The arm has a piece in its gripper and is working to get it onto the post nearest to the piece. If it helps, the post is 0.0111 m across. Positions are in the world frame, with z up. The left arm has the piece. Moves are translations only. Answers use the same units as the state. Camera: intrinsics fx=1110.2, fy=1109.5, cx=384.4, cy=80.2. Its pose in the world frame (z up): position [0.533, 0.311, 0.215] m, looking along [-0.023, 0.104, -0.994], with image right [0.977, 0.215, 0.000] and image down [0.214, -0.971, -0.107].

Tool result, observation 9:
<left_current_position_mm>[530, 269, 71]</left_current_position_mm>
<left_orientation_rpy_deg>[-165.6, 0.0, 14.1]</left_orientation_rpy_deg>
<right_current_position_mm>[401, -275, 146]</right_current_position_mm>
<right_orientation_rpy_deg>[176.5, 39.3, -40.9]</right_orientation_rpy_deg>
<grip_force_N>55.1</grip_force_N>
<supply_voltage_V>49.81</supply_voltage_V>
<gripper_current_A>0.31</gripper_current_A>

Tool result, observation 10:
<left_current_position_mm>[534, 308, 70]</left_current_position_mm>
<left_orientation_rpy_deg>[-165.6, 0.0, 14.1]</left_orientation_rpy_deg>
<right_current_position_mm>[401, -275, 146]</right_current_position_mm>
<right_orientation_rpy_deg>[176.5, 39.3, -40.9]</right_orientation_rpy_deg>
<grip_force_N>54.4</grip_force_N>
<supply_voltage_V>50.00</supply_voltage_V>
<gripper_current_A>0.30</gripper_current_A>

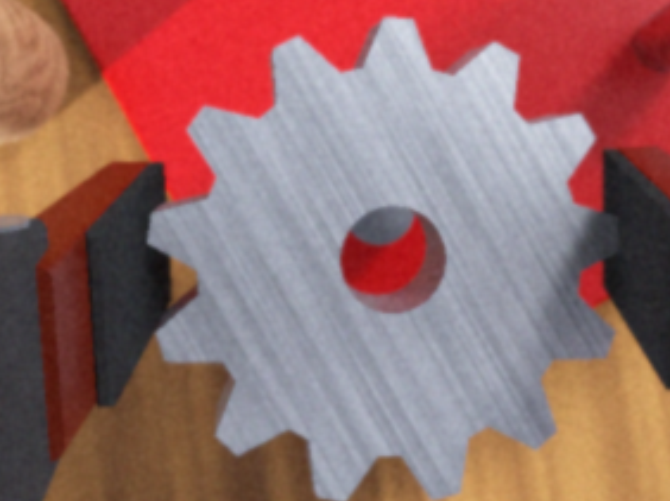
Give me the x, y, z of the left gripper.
[534, 308, 70]
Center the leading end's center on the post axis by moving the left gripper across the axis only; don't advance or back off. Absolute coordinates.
[533, 312, 70]
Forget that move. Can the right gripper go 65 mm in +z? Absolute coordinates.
[401, -275, 211]
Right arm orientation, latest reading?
[176.5, 39.3, -40.9]
